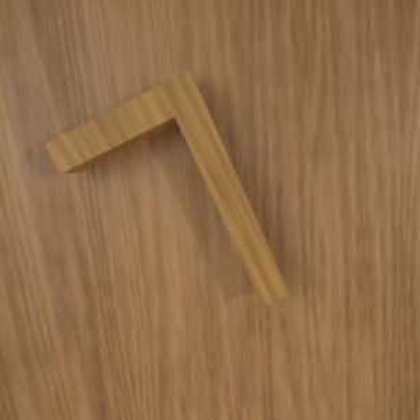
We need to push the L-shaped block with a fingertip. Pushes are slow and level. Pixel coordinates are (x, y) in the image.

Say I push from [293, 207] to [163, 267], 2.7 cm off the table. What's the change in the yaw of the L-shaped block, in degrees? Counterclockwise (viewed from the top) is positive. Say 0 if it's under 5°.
-43
